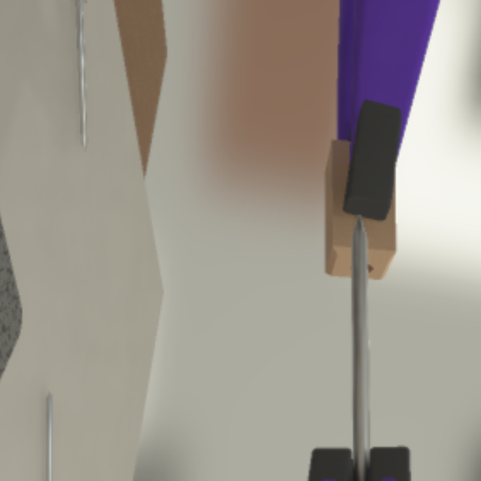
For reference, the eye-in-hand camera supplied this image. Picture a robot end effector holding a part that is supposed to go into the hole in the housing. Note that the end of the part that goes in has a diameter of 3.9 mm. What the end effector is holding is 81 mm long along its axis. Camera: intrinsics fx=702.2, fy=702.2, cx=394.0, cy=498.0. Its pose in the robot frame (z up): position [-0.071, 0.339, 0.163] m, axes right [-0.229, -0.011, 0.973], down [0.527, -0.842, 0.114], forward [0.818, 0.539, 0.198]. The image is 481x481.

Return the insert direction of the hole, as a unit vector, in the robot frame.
[-0.43, 0.90, -0.11]
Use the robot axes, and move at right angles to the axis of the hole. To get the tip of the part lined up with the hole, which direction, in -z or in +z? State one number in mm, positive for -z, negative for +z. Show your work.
Move right ≈ 0.5 mm, along [-0.20, 0.02, 0.98]
Move away from the camera ≈ 30.0 mm, along [0.88, 0.44, 0.17]
z: 0.5 × 0.98 + 30.0 × 0.17 = 5.6 mm
Answer: -5.6
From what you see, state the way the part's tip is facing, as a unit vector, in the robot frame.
[-0.43, 0.90, -0.11]
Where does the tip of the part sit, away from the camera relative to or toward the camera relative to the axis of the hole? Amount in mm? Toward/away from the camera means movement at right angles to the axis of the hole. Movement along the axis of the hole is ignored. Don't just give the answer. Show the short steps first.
Tip at [359, 215], hole at [361, 268]
Gap along the axis ≈ 0.4 mm
Pushed straight in, it lands at [359, 213]
Its miss has a component of 54.5 px toward the camera
Scale that way ≈ 1.82 px/mm
Offset = 54.5 / 1.82 = 29.9 mm
Answer: 29.9 mm toward
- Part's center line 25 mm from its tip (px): [360, 317]
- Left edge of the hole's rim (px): [349, 268]
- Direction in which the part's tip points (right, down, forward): [-0.02, -0.99, 0.11]
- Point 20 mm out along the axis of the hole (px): [362, 338]
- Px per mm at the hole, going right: 3.6
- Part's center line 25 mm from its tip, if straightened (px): [360, 317]
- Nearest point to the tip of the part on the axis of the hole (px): [361, 270]
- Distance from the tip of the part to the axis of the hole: 30.0 mm
